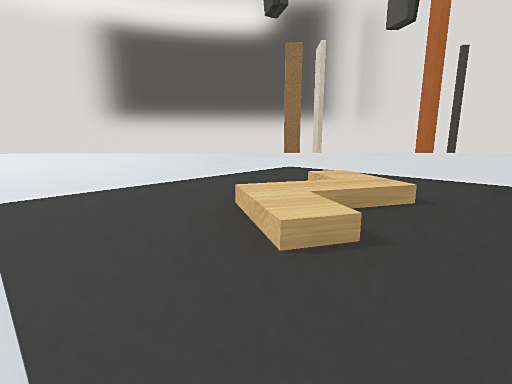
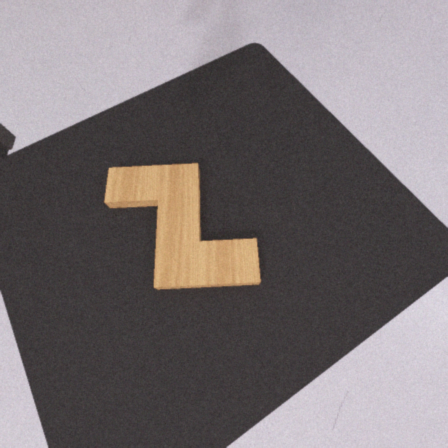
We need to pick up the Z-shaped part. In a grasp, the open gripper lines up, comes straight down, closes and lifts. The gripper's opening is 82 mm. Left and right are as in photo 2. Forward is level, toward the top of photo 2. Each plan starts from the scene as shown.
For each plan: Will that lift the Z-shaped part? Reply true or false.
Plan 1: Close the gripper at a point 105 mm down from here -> true
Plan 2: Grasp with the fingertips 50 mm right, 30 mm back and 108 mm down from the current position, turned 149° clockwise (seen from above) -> false
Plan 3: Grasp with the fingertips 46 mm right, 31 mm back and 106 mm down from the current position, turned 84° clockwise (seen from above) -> true
